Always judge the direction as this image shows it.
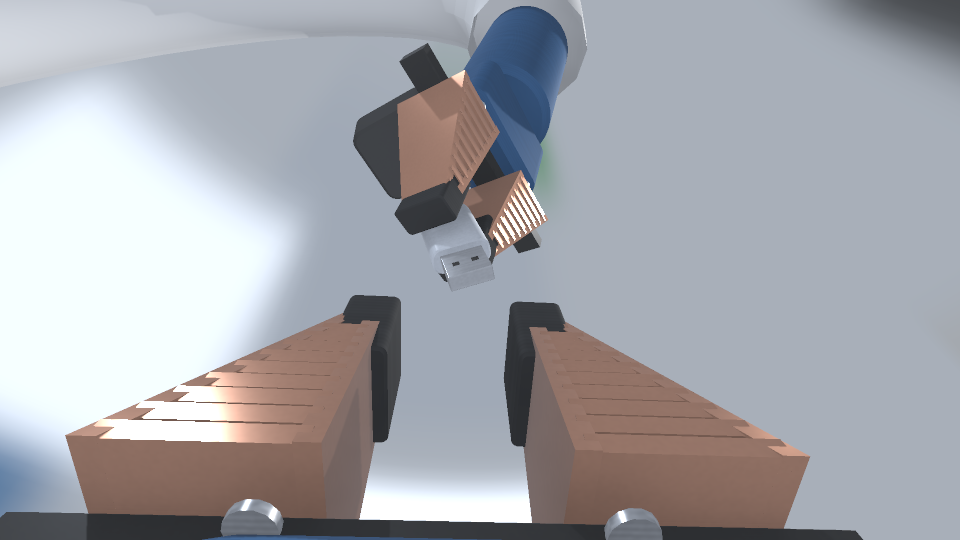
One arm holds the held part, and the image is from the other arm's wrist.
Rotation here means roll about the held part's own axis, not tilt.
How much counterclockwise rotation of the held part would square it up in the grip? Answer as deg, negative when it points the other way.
19
